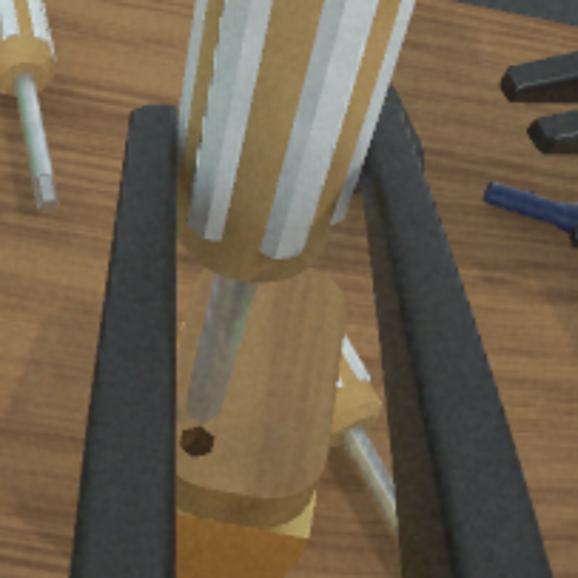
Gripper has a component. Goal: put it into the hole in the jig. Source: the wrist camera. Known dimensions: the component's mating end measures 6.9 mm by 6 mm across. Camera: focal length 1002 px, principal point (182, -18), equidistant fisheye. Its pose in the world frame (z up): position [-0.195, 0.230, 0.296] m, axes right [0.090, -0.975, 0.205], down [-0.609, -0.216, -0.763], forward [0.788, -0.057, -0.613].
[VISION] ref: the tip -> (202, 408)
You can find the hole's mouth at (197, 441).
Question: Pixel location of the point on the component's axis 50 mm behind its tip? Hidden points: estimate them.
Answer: (244, 246)
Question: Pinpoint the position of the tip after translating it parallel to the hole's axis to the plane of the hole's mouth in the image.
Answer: (199, 433)
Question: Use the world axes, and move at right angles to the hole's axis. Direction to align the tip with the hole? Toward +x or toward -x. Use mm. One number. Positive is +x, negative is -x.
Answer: -2
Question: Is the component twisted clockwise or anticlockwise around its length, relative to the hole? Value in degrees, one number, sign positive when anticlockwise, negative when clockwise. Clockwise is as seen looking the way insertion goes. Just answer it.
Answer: 18
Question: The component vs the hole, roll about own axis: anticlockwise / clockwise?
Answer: anticlockwise
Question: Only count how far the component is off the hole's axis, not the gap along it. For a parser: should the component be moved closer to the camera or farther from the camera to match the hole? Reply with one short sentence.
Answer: It should be moved closer to the camera.
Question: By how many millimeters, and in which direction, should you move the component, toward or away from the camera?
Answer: 2 mm toward the camera
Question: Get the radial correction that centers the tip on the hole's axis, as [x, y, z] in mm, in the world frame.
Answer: [-1.8, 0.3, 0.0]
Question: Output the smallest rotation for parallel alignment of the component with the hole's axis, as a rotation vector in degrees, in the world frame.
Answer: [-3, 0, 0]
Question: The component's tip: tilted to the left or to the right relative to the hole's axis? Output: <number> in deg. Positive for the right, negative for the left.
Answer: -3
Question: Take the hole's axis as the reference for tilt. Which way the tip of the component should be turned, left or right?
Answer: It should be turned to the right.
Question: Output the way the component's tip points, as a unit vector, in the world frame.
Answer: [-0.02, -0.10, -0.99]
